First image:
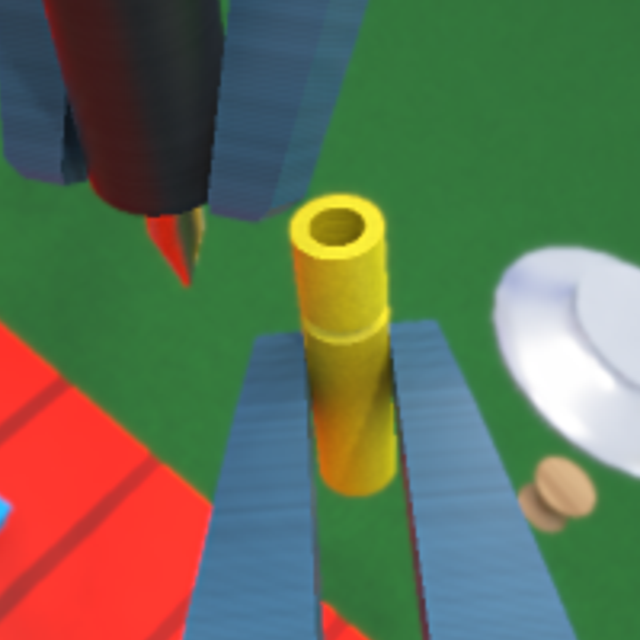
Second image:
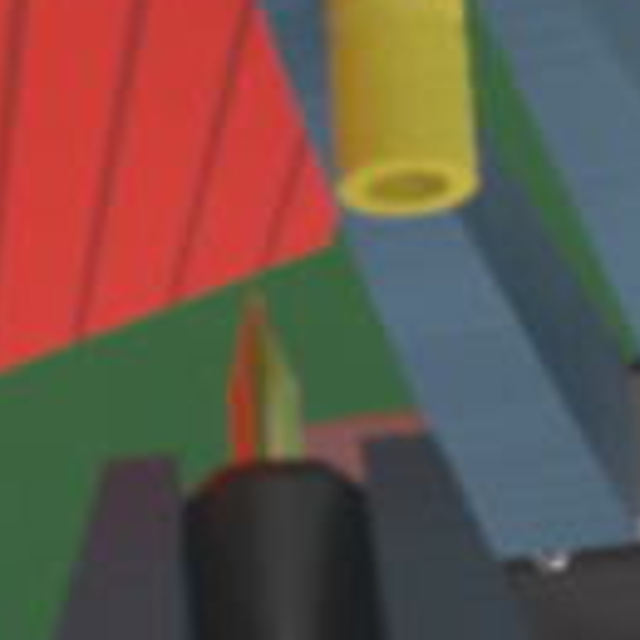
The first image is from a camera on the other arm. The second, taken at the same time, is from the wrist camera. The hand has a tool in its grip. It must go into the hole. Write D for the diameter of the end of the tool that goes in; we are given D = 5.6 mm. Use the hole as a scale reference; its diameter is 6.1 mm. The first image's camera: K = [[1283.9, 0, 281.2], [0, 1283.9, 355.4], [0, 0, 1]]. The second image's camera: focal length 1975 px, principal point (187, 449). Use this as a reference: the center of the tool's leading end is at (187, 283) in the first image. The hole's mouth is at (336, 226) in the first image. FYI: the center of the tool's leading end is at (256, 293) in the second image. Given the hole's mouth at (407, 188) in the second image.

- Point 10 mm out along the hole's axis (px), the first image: (330, 153)
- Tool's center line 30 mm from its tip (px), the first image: (140, 41)
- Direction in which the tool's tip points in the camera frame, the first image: [0.07, 0.62, 0.78]
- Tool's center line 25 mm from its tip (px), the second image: (282, 607)
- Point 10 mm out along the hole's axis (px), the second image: (415, 319)
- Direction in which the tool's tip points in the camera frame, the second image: [-0.07, -0.97, 0.24]
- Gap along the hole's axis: 2.4 mm
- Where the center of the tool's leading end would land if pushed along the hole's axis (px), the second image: (255, 264)
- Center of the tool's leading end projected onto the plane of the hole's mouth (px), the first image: (191, 299)
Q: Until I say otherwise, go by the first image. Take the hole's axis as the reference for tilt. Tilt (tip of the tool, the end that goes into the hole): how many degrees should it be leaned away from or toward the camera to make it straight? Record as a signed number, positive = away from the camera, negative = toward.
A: -3°
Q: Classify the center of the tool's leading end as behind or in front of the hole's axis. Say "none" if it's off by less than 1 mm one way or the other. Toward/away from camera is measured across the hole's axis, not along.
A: In front
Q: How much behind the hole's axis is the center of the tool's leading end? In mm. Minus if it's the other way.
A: -7.5
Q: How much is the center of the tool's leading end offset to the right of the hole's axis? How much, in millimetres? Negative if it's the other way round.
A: -16.1
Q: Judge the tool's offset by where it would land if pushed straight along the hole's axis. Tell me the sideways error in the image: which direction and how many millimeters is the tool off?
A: Left, 16.1 mm
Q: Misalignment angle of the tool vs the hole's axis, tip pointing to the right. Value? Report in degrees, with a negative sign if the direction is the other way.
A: -1
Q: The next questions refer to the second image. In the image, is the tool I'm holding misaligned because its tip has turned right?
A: No
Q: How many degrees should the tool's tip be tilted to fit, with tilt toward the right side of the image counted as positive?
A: 2°
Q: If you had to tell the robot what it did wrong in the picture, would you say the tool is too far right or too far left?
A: I'd say it's too far left.
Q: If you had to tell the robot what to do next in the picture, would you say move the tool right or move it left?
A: I'd say move it right.
